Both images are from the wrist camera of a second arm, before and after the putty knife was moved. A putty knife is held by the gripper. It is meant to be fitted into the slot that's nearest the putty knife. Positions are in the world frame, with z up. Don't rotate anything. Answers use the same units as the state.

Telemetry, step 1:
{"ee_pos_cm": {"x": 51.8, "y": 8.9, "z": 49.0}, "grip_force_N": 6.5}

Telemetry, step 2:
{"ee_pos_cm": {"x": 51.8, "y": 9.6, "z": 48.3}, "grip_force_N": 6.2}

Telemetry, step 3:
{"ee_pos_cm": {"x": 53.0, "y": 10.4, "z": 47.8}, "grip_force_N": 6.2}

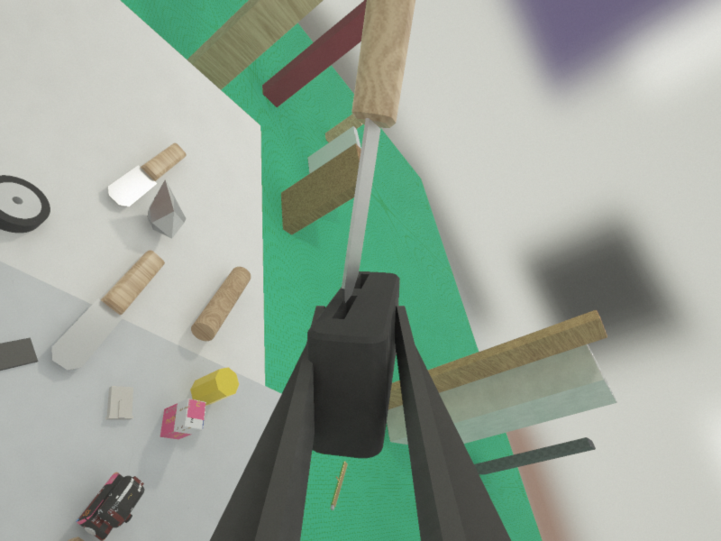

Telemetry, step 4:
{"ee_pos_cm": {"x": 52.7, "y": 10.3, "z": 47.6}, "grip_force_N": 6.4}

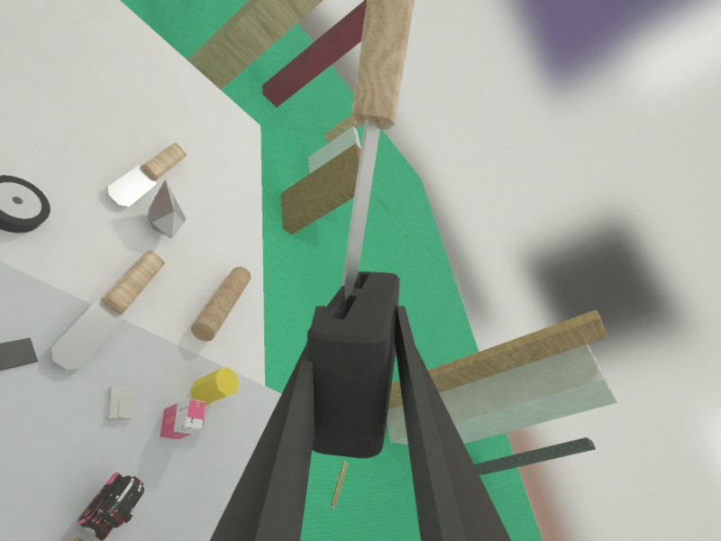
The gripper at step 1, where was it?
{"x": 51.8, "y": 8.9, "z": 49.0}
